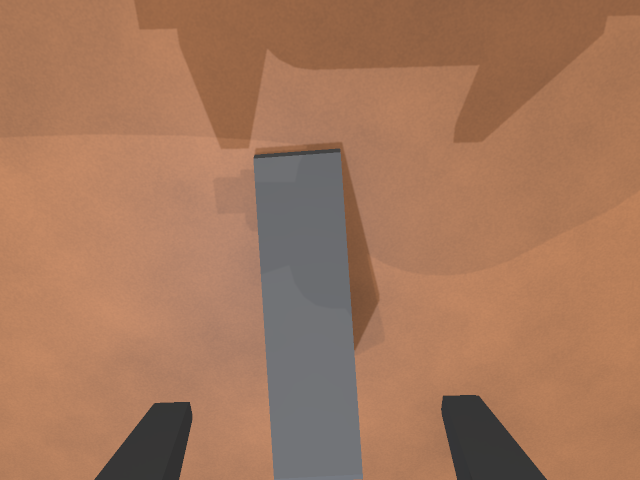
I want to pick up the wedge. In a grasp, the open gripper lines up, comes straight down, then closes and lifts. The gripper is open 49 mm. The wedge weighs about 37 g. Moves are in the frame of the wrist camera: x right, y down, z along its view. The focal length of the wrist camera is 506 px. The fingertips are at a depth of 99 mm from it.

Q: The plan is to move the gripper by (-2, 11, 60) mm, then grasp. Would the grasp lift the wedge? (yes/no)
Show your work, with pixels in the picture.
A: Open fingertips: (232, 381) and (388, 377)
Their height above the table: 12 mm
Way in: clear.
The fingers overlap it by 34 mm from their tips.
Width at the pads: 22 mm
Once gripped, the pads press on it head-on.
Weight: about 37 g
Center of mass: (311, 328), 24 mm horizontally from the middle of where it's gripped
The pads can hold that.
Answer: yes

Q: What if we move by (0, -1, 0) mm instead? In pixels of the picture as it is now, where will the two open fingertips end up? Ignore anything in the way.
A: (191, 402) and (441, 396)

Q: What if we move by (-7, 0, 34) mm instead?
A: (197, 365) and (384, 361)
